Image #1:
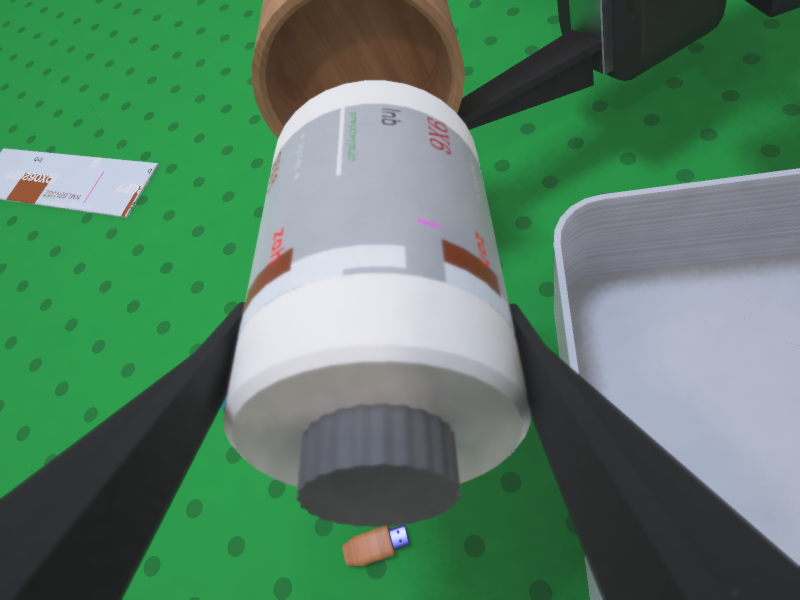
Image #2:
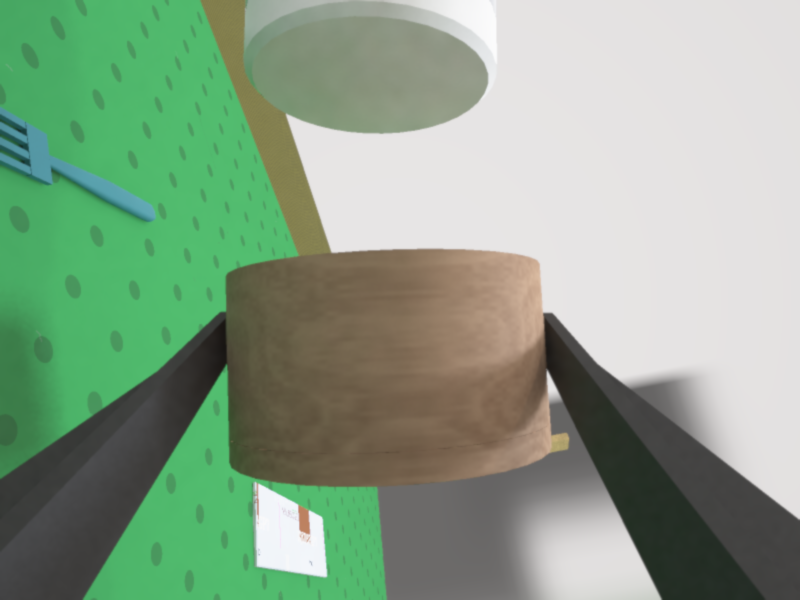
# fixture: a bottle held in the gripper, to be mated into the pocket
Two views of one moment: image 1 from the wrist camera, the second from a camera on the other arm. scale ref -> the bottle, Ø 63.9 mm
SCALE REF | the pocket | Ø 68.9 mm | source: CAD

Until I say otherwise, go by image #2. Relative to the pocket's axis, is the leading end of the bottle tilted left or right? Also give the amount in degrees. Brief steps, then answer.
Leading end at x=371, y=87
20 mm back along its center line: x=372, y=14
If it were straight, that would be at x=368, y=13
The difference has a component of 3.9 px right
At about 3.82 px/mm, that's 3.9 / 3.82 = 1.0 mm
Its tail end leans asin(1.0 / 20) = 3° that way, so its leading end points left
=> Left, 3°
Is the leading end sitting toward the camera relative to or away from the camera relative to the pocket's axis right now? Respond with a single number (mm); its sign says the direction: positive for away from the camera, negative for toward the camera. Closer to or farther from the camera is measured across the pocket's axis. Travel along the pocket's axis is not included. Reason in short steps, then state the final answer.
Image #2: leading end at x=371, y=87, pocket at x=384, y=275
Image #1: leading end at x=376, y=172, pocket at x=359, y=89
Let g be the gap along the axis, d the offset away from image #2's camera, and s the offset to the right in image #2
s ≈ -1.2 mm
In image #2 it looks 48.7 mm out along the axis: 0.99 g - 0.12 d = 48.7
In image #1 it looks 4.0 mm across the axis (right is positive): -0.94 d - 0.34 s = 4.0
Solving: g = 48.7 mm, d = -3.8 mm
=> -3.8
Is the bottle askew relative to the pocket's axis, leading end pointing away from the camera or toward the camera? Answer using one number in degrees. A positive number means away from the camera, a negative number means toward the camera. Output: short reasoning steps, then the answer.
Leading end at x=371, y=87
20 mm back along its center line: x=372, y=14
If it were straight, that would be at x=368, y=13
The difference has a component of 1.2 px away from the camera
At about 2.27 px/mm, that's 1.2 / 2.27 = 0.5 mm
Its tail end leans asin(0.5 / 20) = 1° that way, so its leading end points toward the camera
=> -1
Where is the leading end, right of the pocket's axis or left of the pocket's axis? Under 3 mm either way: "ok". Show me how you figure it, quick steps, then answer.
Leading end at x=371, y=87, pocket at x=384, y=275
Gap along the axis ≈ 48.6 mm
Pushed straight in, it lands at x=379, y=273
Its miss has a component of 4.6 px left
Scale that way ≈ 3.93 px/mm
Offset = 4.6 / 3.93 = 1.2 mm
=> ok
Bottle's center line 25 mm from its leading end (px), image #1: x=377, y=225
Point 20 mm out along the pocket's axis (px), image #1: x=361, y=121
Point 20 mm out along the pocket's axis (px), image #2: x=380, y=199
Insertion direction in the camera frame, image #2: [0.04, 1.00, -0.08]
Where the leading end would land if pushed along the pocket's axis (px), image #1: x=370, y=88
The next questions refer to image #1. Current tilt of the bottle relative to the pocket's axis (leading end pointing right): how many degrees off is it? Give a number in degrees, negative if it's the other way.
2
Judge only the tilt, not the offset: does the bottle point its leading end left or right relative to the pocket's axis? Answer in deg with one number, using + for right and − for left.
2
